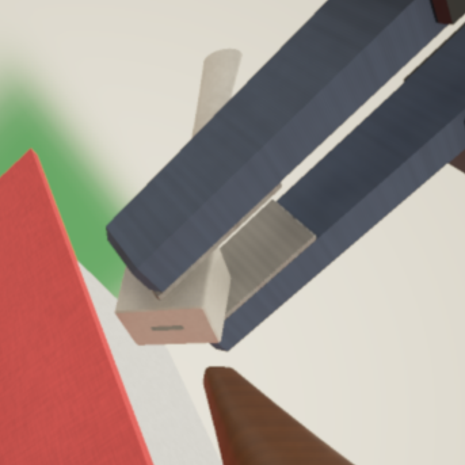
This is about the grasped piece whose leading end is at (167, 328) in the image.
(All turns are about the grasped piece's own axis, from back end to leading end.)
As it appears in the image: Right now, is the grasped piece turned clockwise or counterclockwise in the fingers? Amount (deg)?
clockwise, 12 degrees

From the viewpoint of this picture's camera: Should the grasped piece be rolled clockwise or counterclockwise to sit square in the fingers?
counterclockwise

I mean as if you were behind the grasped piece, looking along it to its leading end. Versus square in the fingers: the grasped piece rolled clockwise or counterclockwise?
counterclockwise

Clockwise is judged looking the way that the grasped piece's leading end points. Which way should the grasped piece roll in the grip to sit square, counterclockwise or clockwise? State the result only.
clockwise
